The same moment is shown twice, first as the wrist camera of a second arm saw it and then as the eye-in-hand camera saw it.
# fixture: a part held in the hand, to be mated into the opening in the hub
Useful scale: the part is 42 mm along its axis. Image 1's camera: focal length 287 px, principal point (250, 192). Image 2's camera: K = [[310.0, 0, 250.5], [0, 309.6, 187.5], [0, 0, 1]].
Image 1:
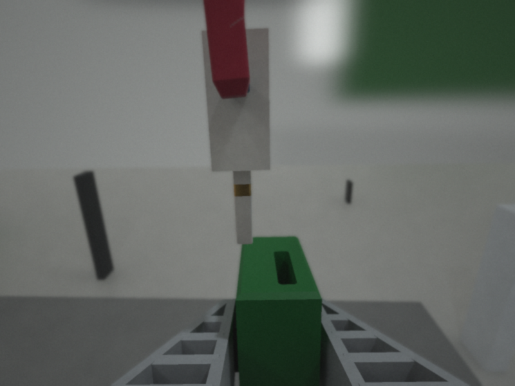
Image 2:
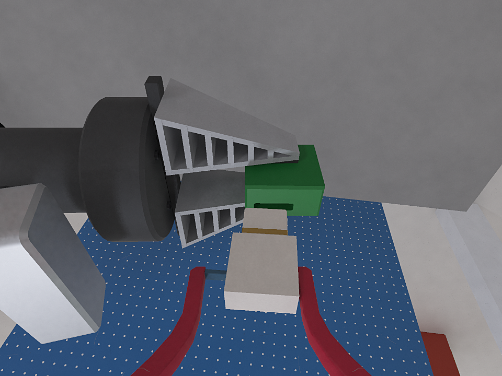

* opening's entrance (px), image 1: (284, 265)
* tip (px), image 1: (245, 228)
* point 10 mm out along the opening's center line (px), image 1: (284, 232)
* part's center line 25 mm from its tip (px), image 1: (241, 126)
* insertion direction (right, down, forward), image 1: [0.03, 0.97, 0.23]
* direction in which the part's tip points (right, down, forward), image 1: [0.03, 0.95, 0.30]
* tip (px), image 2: (265, 211)
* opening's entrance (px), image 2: (273, 206)
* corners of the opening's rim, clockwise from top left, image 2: (253, 203), (293, 203), (292, 210), (253, 210)
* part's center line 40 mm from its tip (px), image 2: (261, 297)
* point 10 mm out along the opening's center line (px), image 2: (274, 222)
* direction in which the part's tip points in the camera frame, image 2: [0.07, -0.66, 0.75]
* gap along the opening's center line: 13.1 mm
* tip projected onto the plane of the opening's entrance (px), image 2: (264, 191)
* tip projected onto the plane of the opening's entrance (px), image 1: (246, 275)
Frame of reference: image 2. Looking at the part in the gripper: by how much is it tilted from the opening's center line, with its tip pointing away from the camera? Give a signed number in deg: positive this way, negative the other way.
+1
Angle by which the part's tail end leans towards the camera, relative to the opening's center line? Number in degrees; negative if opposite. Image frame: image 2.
+1
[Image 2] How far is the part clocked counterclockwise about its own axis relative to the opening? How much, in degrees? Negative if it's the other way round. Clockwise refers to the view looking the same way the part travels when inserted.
+1
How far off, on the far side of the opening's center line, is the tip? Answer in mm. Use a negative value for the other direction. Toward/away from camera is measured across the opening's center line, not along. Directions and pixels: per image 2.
-10.6
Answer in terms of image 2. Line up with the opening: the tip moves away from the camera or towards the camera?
away
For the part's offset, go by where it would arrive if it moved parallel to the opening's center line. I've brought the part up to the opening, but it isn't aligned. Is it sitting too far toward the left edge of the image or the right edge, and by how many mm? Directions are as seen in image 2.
The left edge, 3.7 mm
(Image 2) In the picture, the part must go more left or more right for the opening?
More right
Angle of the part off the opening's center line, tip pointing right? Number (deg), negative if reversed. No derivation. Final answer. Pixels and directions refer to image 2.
+4
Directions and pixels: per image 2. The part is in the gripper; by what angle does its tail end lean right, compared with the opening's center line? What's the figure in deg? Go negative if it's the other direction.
-4
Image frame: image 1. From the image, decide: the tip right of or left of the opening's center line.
left
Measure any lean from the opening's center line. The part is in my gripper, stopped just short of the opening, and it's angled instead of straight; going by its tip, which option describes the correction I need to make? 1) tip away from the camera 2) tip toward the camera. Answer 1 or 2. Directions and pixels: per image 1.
2
